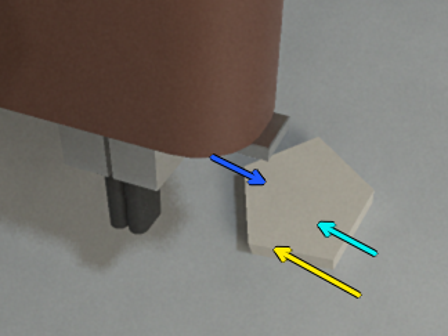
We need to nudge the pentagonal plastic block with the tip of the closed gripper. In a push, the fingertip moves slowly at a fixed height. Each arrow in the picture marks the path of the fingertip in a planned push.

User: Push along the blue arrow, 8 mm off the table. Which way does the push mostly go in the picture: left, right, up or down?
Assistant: right

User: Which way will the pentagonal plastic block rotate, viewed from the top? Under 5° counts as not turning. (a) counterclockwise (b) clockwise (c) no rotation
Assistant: c
